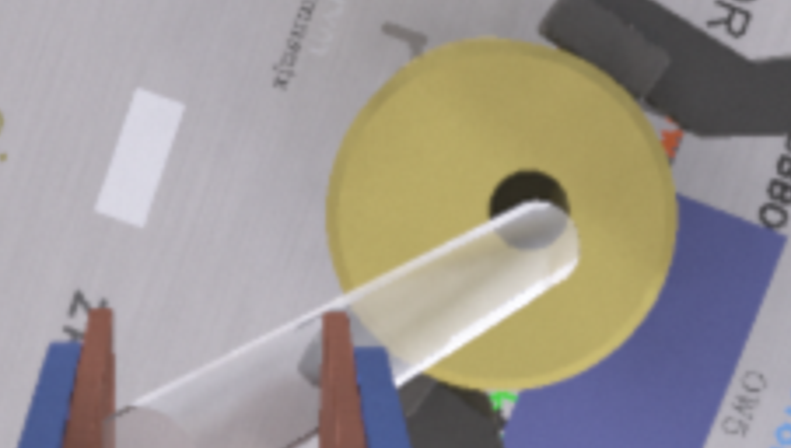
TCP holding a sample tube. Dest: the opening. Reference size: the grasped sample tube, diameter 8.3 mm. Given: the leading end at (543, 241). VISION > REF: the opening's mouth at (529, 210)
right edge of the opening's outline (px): (569, 211)
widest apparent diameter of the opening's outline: 82 px
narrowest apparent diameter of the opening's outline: 81 px
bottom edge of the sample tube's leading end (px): (543, 278)
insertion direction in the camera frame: [0.10, -0.19, 0.98]
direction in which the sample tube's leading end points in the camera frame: [0.48, -0.26, 0.84]

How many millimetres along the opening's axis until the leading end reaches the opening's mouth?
Unclear from nearly end-on: probably 19 to 42 mm. A look from the side would help.
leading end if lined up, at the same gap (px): (543, 238)
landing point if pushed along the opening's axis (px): (529, 212)

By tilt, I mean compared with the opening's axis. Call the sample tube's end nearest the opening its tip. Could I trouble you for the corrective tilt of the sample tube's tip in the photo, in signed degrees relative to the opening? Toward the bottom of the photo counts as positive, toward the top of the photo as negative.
+5°

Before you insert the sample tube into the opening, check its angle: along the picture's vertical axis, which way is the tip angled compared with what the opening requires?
Up

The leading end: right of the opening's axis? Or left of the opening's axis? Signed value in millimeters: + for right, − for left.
0.0

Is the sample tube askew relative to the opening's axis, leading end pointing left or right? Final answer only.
right

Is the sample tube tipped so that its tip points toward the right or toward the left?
Its tip points toward the right.

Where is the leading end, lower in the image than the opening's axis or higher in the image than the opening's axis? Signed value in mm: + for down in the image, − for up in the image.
0.3
